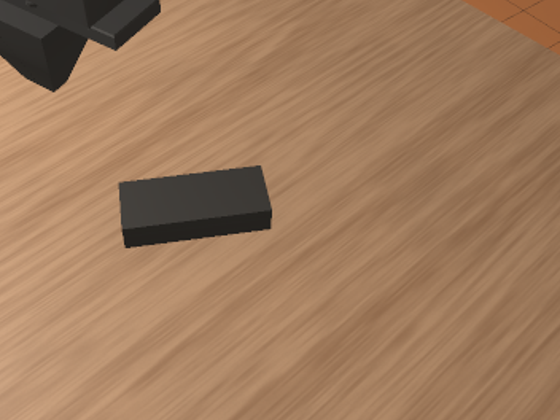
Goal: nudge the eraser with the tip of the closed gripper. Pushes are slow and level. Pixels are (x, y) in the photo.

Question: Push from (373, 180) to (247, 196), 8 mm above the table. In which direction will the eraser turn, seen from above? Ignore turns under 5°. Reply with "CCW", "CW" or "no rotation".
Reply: no rotation
